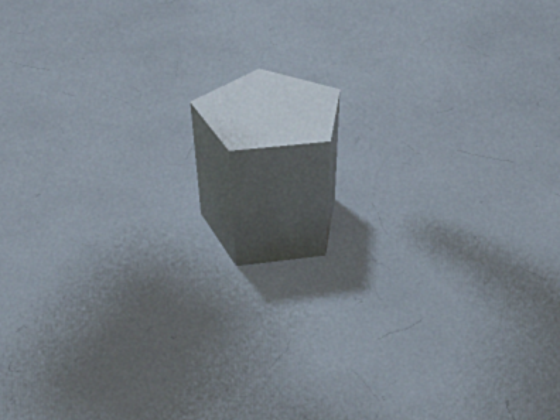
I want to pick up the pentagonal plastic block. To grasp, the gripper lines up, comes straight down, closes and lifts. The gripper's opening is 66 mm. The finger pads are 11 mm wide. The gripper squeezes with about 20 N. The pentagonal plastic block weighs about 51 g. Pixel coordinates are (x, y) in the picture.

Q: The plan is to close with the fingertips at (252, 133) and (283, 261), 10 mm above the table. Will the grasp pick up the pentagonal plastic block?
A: Yes.
